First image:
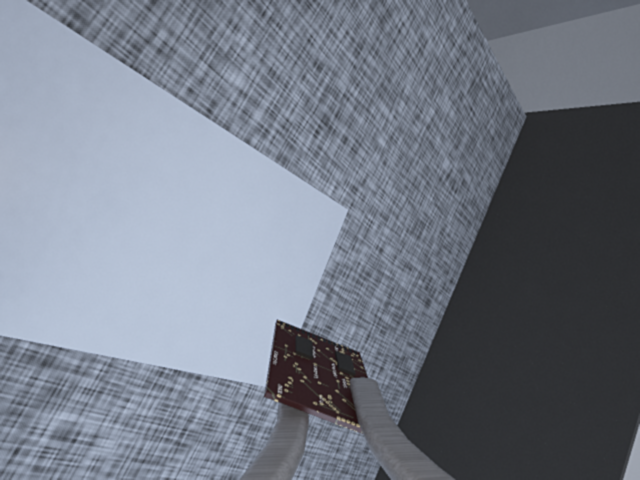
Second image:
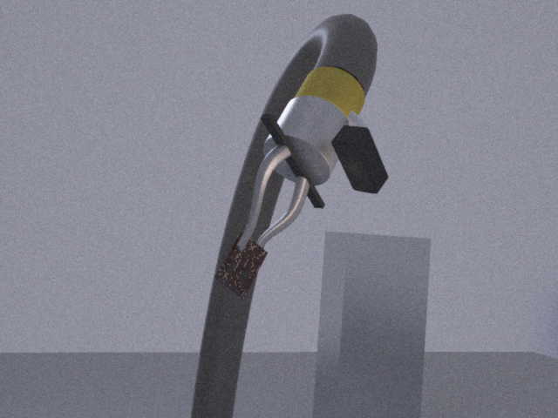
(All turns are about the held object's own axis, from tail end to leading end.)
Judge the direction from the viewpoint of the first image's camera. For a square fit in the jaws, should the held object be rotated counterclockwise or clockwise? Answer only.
counterclockwise

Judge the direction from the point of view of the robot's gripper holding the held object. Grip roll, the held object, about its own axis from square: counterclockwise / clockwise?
clockwise

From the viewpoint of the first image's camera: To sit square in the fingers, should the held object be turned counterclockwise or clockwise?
counterclockwise

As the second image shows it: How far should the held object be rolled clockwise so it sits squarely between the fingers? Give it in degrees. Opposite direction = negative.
24
